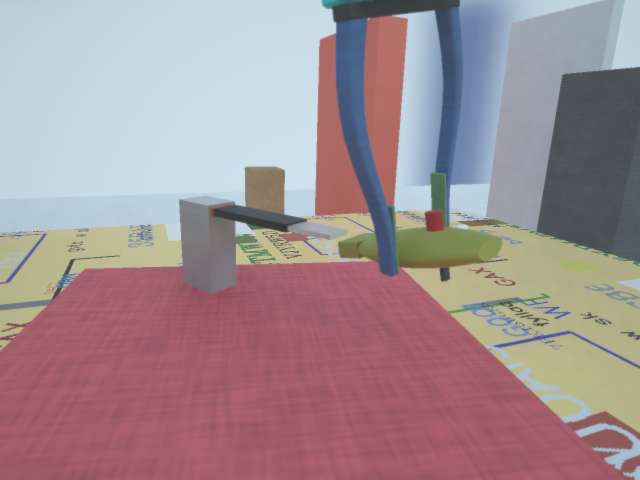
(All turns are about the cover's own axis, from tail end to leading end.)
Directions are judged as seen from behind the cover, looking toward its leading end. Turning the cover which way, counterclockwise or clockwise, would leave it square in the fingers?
Counterclockwise
